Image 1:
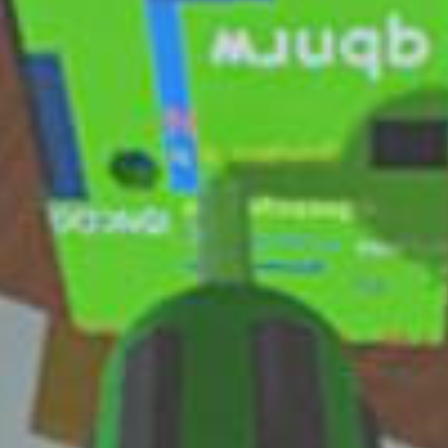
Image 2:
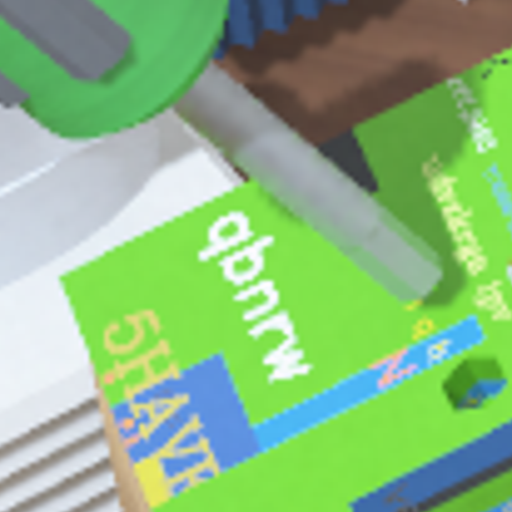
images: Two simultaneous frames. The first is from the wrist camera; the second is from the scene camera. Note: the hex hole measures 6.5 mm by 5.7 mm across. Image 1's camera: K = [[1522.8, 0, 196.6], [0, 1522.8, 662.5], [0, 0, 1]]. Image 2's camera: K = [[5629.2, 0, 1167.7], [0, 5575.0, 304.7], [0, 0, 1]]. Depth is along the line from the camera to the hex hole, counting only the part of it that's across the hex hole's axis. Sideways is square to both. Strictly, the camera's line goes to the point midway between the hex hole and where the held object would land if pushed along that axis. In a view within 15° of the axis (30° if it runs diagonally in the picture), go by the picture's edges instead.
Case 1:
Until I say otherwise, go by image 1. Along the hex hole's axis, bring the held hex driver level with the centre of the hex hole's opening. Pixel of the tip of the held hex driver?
[228, 170]
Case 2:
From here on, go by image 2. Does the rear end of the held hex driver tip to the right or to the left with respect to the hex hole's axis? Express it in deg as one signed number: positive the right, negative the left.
-13.6
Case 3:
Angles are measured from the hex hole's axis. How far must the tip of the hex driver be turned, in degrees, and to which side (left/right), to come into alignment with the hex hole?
13.6 degrees, left
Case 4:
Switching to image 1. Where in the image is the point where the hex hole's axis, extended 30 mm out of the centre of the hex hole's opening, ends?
[81, 366]
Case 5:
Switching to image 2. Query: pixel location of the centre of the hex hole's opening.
[474, 383]
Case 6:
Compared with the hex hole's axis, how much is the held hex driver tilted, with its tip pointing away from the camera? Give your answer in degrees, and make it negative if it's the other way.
-12.1
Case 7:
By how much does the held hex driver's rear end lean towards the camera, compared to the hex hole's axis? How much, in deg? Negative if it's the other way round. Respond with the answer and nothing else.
-12.1
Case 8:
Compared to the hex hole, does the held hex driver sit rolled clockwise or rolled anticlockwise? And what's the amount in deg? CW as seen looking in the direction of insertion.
5.3 deg clockwise
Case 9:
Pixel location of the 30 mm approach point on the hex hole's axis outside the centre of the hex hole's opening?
[360, 206]
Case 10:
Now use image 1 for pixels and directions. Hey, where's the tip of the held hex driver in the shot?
[223, 195]
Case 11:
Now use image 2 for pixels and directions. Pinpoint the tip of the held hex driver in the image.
[421, 279]
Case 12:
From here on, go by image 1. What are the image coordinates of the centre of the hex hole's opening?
[134, 170]
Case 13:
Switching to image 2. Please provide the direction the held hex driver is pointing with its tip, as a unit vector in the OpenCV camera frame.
[0.52, 0.51, 0.68]
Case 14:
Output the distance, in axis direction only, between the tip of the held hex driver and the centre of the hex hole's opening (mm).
4
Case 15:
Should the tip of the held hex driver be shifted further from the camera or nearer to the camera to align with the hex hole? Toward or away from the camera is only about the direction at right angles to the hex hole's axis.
nearer
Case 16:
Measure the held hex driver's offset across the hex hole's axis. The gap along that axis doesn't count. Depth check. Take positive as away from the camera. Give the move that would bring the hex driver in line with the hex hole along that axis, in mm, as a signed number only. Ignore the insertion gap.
-11
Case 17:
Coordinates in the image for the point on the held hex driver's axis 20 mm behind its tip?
[286, 165]
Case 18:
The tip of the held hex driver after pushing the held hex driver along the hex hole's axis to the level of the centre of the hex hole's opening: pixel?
[436, 302]
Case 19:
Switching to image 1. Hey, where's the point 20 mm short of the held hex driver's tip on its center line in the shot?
[226, 281]
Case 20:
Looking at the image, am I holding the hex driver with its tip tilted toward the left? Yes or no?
Yes
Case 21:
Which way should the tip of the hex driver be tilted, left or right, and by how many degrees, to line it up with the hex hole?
Right, 5.1 degrees
